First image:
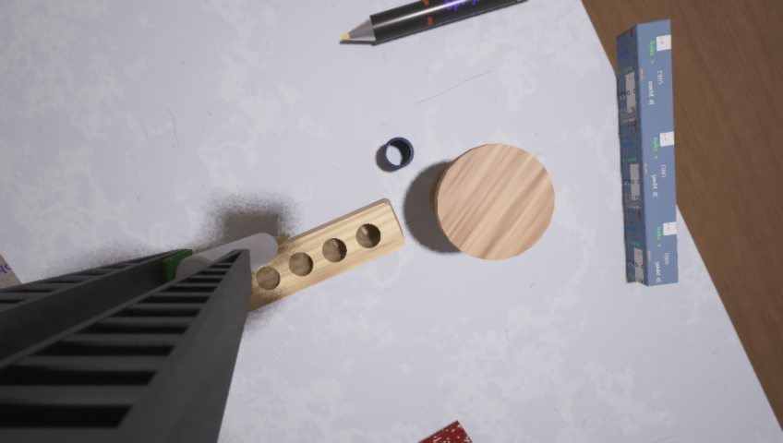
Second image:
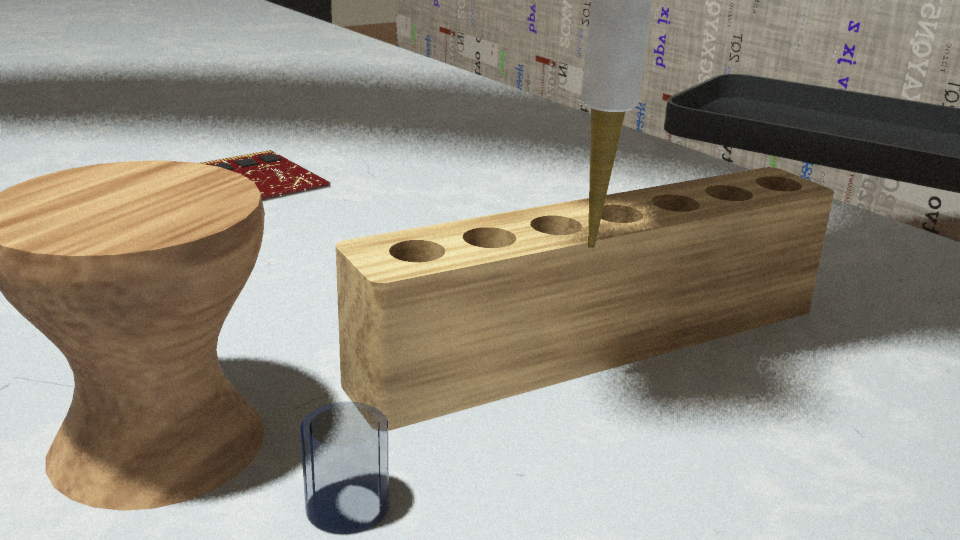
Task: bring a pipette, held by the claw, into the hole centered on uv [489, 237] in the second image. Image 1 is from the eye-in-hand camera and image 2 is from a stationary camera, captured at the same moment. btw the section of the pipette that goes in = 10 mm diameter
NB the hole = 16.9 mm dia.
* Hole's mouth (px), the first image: (334, 250)
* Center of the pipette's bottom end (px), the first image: (288, 236)
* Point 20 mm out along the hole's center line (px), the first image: (329, 257)
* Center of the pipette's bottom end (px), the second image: (591, 246)
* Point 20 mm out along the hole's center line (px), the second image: (491, 176)
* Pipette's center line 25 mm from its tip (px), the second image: (600, 170)
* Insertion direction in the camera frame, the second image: [-0.03, 0.91, 0.42]
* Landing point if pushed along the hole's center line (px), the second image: (591, 248)
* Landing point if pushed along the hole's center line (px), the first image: (289, 235)
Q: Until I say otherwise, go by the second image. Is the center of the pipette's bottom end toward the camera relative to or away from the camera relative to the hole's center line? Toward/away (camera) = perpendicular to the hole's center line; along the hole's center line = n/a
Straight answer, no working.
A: Toward
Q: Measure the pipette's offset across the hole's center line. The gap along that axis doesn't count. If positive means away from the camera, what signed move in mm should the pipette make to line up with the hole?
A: +4 mm
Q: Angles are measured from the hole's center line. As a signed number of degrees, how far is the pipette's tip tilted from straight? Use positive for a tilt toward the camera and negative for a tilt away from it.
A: -2°
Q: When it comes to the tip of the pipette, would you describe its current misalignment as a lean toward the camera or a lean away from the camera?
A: Away
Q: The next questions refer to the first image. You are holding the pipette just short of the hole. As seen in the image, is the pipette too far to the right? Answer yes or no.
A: No
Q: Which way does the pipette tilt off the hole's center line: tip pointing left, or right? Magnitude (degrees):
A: 1° right
